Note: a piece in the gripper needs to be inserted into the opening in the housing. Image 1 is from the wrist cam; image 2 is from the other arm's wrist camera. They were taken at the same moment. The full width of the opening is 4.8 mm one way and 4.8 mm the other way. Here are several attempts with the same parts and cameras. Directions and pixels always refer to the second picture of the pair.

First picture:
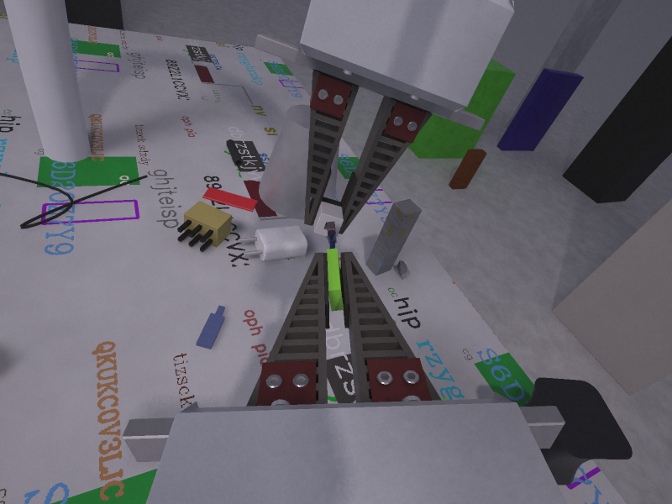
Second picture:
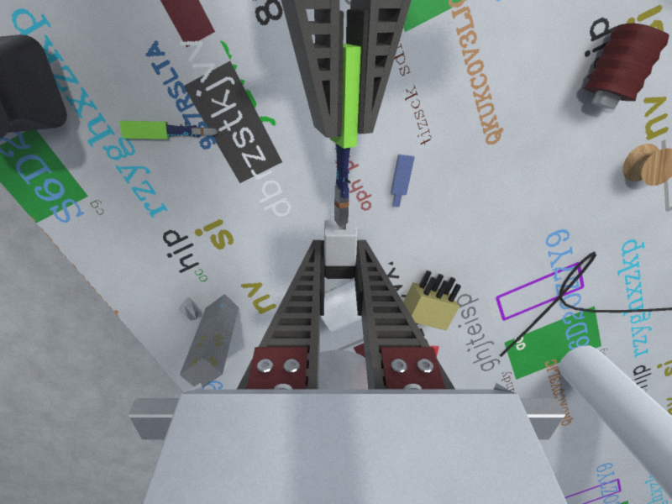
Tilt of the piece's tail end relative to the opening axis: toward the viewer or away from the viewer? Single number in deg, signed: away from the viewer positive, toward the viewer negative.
0
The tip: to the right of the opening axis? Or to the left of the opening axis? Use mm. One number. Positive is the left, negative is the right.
-0.3
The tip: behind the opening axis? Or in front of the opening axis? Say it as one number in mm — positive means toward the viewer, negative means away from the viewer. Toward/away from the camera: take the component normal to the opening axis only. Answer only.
4.1
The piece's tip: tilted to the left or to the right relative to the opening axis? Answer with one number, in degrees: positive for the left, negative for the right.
0
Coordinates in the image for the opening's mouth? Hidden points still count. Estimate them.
(340, 227)

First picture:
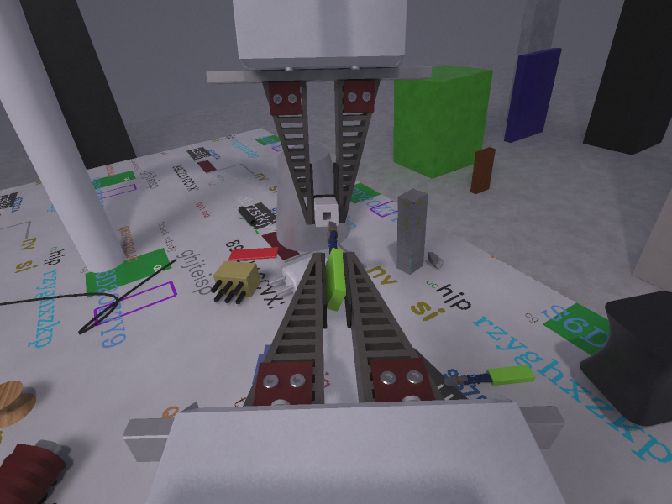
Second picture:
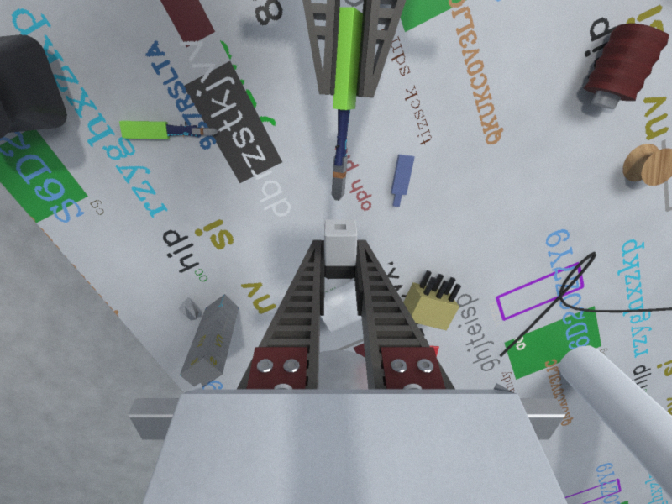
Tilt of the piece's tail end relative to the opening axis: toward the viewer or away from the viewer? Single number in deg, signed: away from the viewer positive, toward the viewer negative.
10
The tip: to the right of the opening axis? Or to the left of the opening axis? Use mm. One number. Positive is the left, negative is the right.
1.4
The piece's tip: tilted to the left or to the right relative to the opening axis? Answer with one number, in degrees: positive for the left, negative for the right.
3
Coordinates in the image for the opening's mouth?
(340, 227)

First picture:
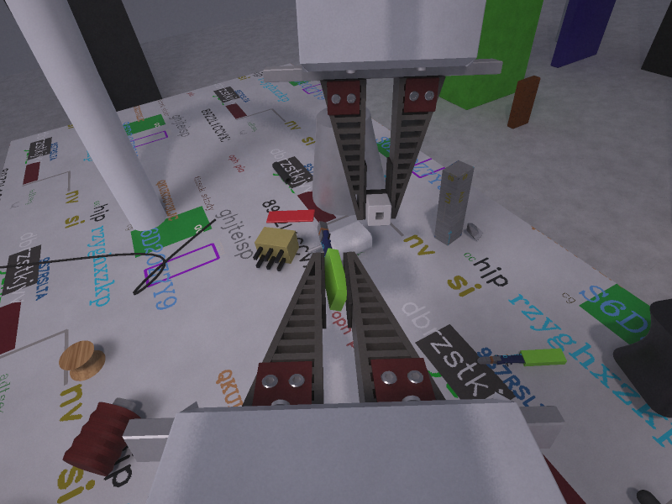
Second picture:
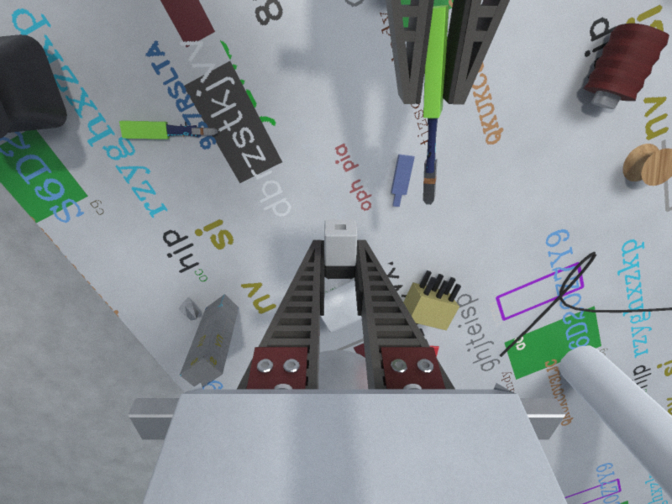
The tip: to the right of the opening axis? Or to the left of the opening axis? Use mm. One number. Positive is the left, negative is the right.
-34.9
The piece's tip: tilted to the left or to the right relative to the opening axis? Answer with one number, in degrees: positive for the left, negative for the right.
-6
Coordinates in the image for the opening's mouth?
(340, 227)

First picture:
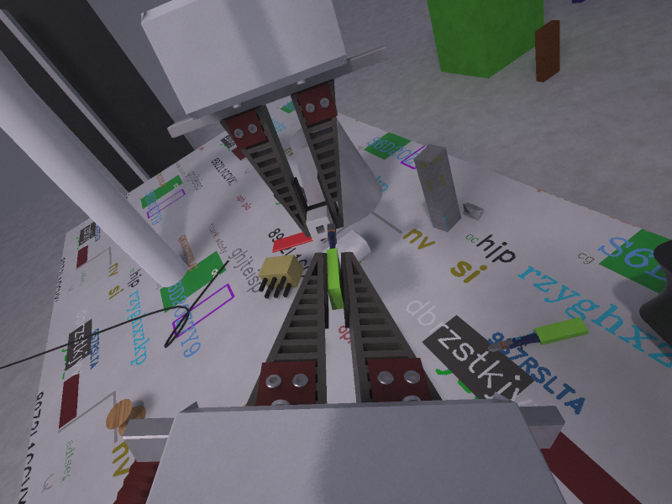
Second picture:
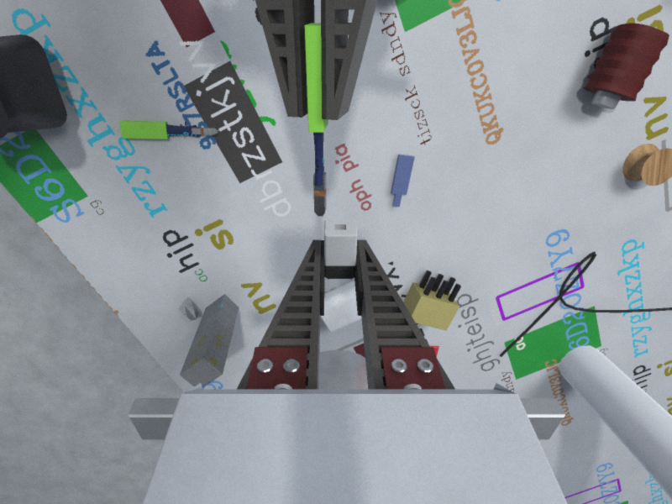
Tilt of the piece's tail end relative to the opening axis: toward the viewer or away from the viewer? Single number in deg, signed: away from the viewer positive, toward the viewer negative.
0
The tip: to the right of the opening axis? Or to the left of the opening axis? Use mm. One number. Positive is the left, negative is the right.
8.2
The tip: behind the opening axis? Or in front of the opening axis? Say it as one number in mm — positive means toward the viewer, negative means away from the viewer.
5.3
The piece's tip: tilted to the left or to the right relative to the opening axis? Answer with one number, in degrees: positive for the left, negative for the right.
0
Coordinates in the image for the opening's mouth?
(340, 227)
